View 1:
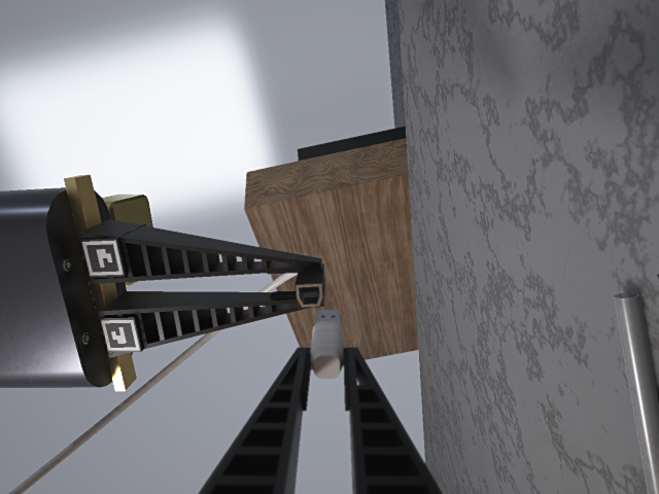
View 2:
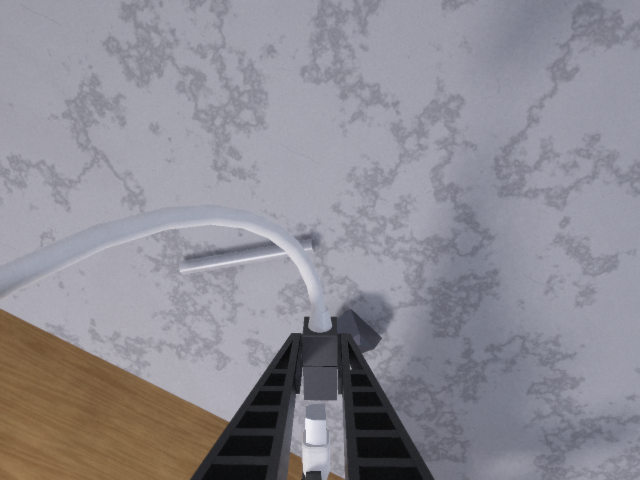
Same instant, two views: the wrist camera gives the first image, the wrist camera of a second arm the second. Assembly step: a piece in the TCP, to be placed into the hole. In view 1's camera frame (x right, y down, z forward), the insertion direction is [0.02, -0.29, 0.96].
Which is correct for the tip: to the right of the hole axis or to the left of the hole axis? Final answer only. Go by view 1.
Right
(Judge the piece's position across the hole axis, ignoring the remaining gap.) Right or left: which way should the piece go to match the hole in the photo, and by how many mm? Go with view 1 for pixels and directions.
Left, 8 mm
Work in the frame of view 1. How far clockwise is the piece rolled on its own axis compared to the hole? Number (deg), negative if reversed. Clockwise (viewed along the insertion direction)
3
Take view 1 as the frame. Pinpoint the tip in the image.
(328, 318)
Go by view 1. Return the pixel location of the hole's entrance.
(309, 295)
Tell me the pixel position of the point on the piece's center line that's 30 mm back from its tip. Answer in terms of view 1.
(326, 363)
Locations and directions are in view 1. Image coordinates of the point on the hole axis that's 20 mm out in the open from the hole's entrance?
(306, 317)
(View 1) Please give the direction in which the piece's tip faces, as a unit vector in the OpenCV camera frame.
[0.01, -0.29, 0.96]
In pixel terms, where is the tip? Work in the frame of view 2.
(315, 411)
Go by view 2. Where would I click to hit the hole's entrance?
(320, 388)
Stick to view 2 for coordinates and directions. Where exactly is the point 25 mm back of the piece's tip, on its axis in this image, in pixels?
(316, 462)
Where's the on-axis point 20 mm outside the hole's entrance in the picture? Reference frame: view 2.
(321, 434)
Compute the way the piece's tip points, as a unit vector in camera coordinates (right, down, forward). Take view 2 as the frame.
[-0.01, -0.93, -0.38]
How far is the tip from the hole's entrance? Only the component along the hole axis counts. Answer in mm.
17 mm
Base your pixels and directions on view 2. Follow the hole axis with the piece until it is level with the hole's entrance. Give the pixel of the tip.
(314, 372)
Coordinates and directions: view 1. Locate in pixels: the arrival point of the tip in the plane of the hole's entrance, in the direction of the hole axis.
(329, 299)
